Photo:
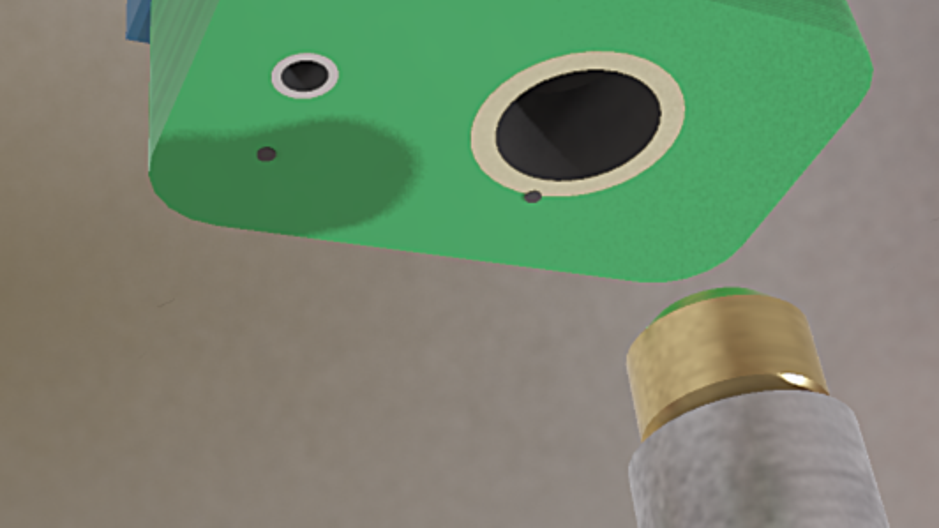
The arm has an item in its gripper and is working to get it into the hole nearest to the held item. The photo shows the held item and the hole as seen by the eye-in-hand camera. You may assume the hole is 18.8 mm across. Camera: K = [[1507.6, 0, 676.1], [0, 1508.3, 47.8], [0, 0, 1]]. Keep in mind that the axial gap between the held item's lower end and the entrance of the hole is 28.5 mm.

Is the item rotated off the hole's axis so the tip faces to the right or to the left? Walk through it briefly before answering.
Tip at (712, 323)
20 mm back along its center line: (758, 512)
If it were straight, that would be at (764, 508)
The difference has a component of 6.8 px to the left
At about 11.05 px/mm, that's 6.8 / 11.05 = 0.6 mm
Its rear end leans asin(0.6 / 20) = 2° that way, so its tip points to the right
Answer: right
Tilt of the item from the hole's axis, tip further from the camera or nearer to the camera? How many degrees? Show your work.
Tip at (712, 323)
20 mm back along its center line: (758, 512)
If it were straight, that would be at (764, 508)
The difference has a component of 1.8 px further from the camera
At about 4.82 px/mm, that's 1.8 / 4.82 = 0.4 mm
Its rear end leans asin(0.4 / 20) = 1° that way, so its tip points nearer to the camera
Answer: nearer, 1°
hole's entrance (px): (579, 127)
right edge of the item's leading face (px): (774, 308)
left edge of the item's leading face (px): (649, 339)
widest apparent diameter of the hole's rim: 169 px
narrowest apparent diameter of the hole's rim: 108 px
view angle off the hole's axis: 50°
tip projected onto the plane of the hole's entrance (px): (651, 110)
